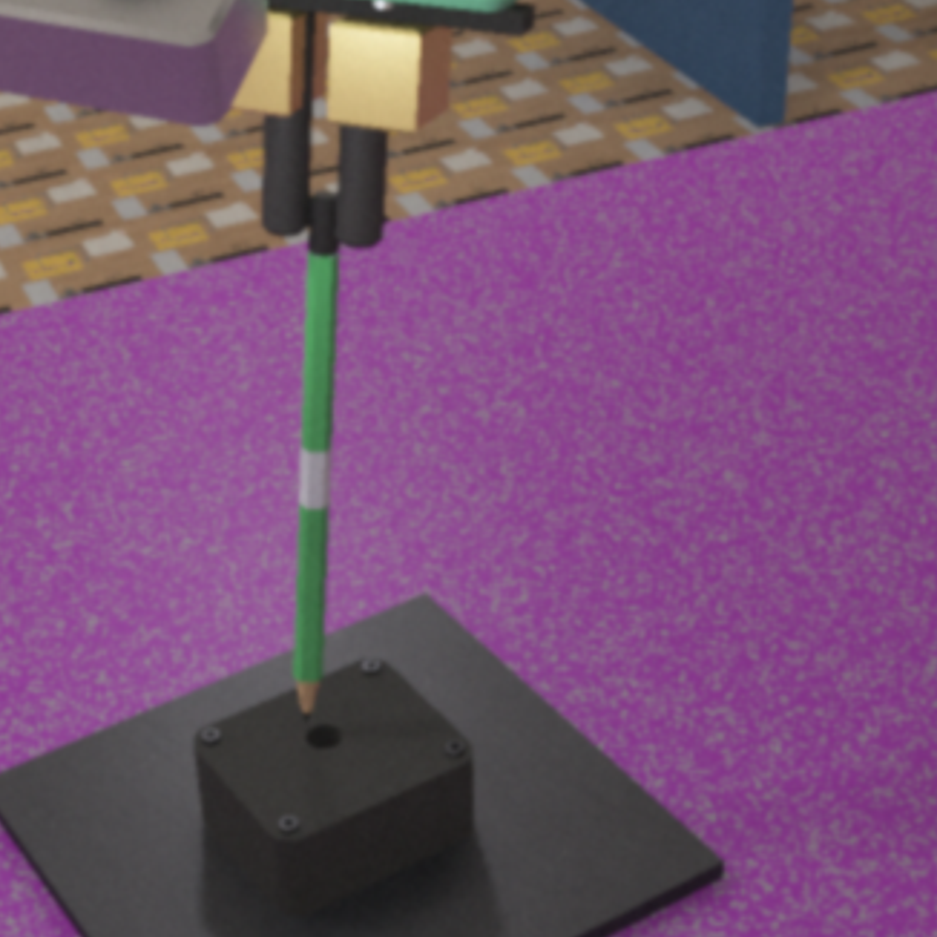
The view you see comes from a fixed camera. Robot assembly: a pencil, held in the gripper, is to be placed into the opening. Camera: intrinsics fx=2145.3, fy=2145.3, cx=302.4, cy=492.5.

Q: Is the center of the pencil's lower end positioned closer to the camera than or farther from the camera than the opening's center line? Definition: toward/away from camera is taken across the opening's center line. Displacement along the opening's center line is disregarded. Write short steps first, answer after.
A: Leading end at [306, 721], opening at [324, 736]
Gap along the axis ≈ 3.7 mm
Pushed straight in, it lands at [307, 731]
Its miss has a component of 5.9 px farther from the camera
Scale that way ≈ 2.4 px/mm
Offset = 5.9 / 2.4 = 2.5 mm
=> Farther
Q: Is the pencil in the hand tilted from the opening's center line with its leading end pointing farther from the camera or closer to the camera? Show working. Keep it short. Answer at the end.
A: If it were straight, the pencil would be seen about 49° from end-on
It's seen about 59° from end-on
Its back end leans 59 - 49 = 10° farther from the camera, so its leading end points closer to the camera
=> Closer
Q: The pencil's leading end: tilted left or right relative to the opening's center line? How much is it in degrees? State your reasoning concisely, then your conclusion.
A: Leading end at [306, 721]
50 mm back along its center line: [312, 557]
If it were straight, that would be at [294, 575]
The difference has a component of 19.0 px right
At about 3.81 px/mm, that's 19.0 / 3.81 = 5.0 mm
Its back end leans asin(5.0 / 50) = 6° that way, so its leading end points left
=> 6 degrees left
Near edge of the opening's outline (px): [325, 748]
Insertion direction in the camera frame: [0.06, 0.82, 0.57]
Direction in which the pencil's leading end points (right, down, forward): [-0.03, 0.91, 0.41]
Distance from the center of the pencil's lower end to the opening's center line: 5.2 mm
